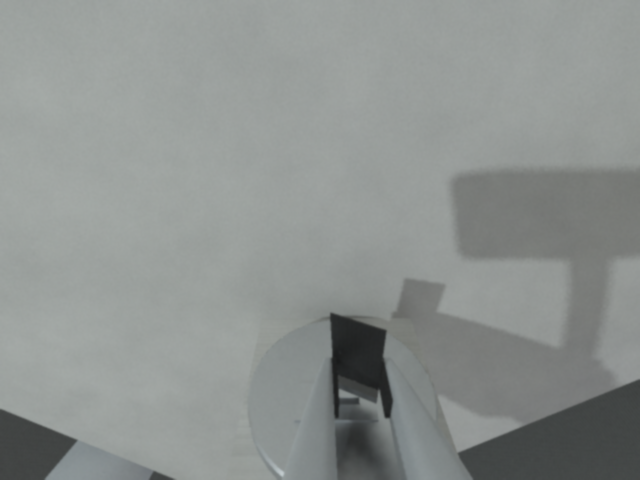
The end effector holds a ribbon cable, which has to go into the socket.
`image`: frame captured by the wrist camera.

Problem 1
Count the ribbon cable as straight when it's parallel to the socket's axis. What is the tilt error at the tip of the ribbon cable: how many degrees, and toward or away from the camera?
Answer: 9° away from the camera
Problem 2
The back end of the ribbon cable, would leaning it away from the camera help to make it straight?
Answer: Yes
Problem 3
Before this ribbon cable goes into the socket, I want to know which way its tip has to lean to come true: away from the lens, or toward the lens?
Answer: Toward the lens
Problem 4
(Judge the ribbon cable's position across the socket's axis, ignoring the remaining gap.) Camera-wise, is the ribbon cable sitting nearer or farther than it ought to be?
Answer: farther
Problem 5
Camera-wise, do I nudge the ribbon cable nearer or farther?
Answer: nearer
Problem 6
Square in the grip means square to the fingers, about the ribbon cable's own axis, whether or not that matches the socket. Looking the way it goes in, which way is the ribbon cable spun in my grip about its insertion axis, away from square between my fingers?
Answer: Clockwise
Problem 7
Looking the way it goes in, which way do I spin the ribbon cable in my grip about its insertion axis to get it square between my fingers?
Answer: Counterclockwise
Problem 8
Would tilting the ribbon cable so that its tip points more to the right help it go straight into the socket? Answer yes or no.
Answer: no
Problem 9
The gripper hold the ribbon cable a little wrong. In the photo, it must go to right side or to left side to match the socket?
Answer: Left side
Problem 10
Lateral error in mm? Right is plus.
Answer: 6.8 mm
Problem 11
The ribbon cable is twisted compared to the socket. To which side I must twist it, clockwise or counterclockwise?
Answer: Counterclockwise
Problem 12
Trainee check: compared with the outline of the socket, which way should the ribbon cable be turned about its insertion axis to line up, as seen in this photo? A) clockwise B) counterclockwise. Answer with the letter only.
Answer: B
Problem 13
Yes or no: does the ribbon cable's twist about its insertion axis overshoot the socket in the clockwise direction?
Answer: Yes
